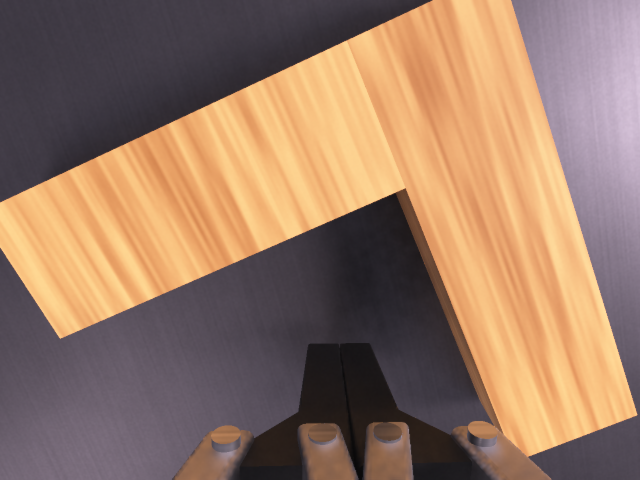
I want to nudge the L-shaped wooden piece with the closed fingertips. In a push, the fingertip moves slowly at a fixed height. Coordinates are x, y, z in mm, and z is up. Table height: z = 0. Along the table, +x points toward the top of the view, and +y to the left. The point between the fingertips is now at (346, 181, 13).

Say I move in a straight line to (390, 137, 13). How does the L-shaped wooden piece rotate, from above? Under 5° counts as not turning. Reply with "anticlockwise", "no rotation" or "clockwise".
anticlockwise
